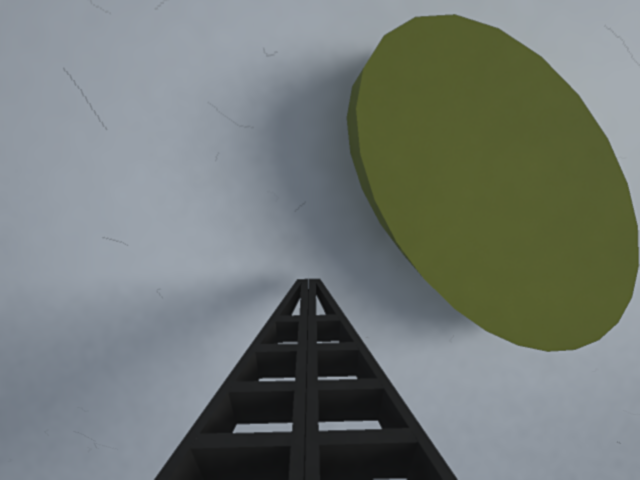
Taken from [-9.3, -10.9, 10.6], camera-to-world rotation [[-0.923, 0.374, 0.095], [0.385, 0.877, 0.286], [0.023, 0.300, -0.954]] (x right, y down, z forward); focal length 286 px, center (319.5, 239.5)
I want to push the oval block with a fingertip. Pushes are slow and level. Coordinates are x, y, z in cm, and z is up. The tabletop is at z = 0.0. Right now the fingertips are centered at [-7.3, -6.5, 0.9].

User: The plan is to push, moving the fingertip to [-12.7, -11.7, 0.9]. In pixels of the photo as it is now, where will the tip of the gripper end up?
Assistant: [406, 76]

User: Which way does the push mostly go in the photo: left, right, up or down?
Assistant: up

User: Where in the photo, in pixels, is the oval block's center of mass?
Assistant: [487, 206]

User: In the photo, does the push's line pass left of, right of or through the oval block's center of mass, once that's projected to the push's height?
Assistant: Left of it

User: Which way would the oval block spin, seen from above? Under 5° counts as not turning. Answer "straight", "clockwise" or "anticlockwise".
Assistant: clockwise

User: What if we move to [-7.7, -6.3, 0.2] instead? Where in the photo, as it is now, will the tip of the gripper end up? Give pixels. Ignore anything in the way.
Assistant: [319, 276]

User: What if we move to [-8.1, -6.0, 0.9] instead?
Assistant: [334, 288]
